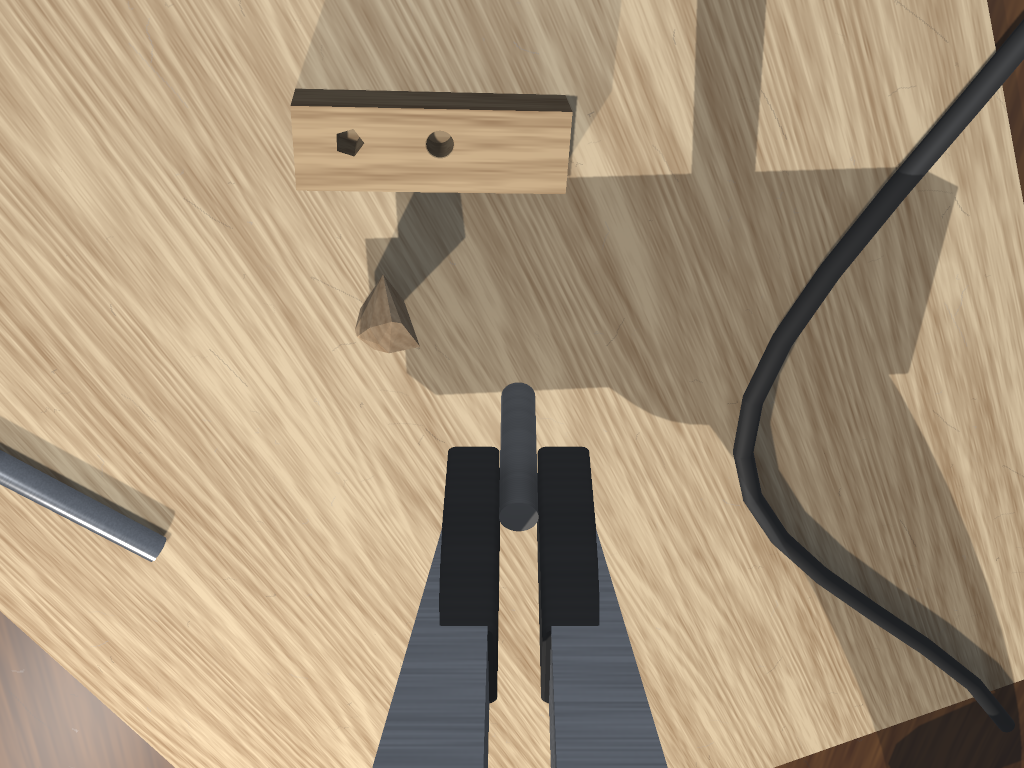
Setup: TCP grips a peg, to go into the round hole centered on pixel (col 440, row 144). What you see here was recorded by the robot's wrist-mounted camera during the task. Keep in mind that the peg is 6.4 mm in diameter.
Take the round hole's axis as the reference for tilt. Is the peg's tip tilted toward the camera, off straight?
Yes.

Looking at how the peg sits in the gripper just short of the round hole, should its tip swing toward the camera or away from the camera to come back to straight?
Its tip should swing 2.6° away from the camera.

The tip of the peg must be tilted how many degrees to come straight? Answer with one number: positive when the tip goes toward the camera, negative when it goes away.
-2.6°

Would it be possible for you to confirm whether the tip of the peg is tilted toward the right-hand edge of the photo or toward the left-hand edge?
It is tilted toward the right-hand edge.

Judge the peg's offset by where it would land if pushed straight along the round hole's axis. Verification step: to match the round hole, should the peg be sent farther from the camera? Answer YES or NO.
NO

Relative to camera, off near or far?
Far

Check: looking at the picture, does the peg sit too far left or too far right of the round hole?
Too far right

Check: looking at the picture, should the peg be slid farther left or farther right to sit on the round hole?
Farther left
